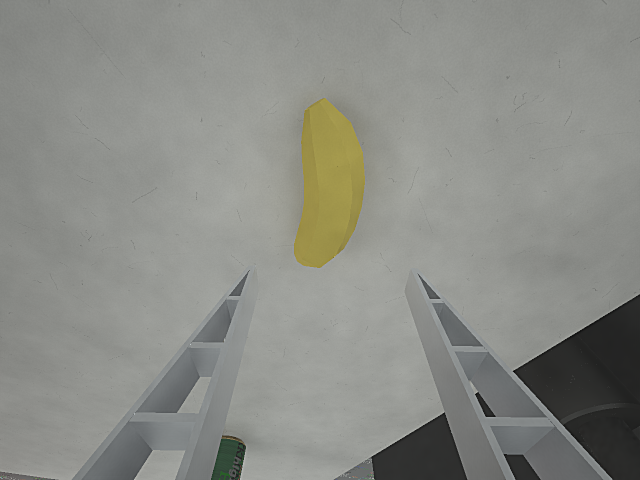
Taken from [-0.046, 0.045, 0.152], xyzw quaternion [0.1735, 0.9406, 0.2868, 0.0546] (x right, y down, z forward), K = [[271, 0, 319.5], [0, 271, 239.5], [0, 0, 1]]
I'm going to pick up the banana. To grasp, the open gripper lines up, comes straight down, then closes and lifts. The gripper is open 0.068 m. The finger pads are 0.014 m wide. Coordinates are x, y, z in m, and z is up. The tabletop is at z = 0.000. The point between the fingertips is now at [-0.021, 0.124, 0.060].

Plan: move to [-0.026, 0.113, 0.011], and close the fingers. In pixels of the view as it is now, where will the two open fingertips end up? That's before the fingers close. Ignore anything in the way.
[270, 204] and [388, 206]

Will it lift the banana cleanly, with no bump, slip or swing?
Yes
